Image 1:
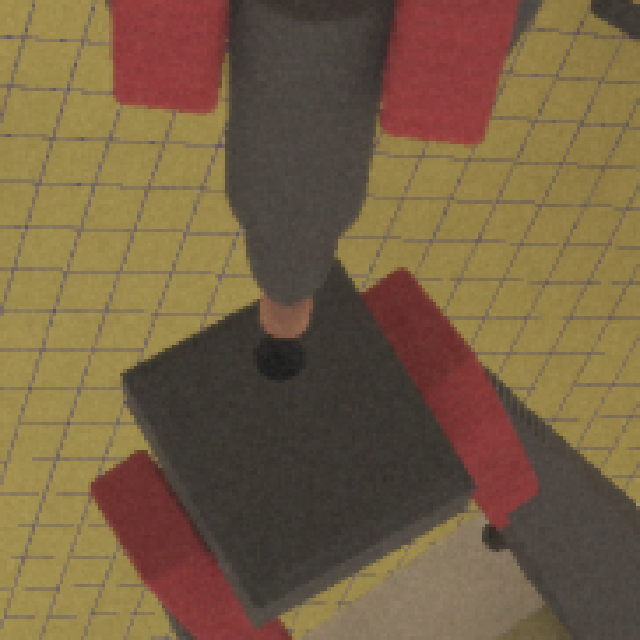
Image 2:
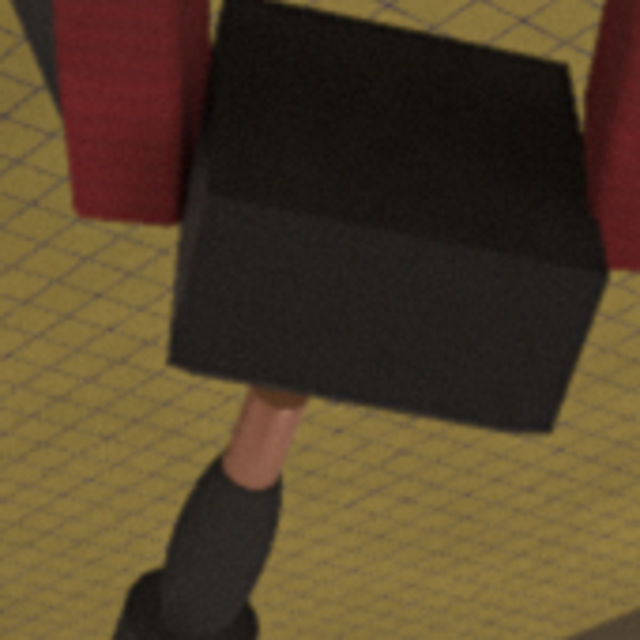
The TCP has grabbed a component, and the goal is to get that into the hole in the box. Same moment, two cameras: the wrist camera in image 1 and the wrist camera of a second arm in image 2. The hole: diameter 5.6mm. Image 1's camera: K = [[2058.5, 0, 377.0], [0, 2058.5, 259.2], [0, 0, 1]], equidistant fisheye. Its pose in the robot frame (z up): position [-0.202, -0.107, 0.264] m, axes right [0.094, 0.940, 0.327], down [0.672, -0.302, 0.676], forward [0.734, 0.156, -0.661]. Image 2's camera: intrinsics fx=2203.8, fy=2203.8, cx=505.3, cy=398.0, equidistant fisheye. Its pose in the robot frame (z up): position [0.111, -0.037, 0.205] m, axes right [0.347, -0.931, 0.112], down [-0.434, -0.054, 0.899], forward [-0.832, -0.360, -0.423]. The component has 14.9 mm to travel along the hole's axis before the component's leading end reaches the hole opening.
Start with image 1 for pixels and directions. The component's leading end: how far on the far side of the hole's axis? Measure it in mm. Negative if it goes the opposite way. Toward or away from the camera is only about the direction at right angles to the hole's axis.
0.0
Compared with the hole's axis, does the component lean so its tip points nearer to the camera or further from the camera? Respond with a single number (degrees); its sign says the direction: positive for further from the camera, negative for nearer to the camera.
-7
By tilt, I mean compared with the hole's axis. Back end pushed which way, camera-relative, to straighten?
Toward the camera.
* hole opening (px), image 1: [279, 356]
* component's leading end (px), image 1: [285, 316]
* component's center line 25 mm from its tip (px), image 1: [294, 206]
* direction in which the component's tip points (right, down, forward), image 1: [-0.07, 0.43, 0.90]
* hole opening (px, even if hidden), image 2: [323, 240]
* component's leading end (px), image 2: [280, 390]
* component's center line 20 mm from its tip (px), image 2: [217, 551]
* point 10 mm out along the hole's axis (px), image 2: [295, 341]
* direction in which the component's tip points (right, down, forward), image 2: [0.34, -0.70, -0.62]
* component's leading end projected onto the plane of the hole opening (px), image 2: [322, 241]
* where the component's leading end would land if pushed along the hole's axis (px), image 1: [281, 356]
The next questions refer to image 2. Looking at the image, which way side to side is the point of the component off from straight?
Right
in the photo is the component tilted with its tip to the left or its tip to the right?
right
